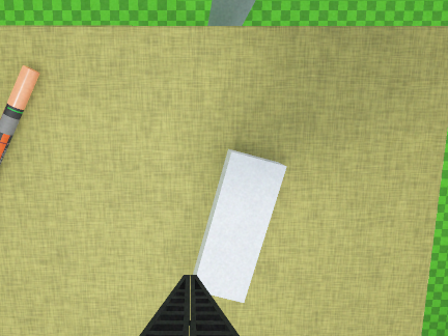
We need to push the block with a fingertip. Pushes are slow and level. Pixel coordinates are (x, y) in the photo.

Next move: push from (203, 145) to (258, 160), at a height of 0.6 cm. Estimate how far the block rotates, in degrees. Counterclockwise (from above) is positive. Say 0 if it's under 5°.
-23
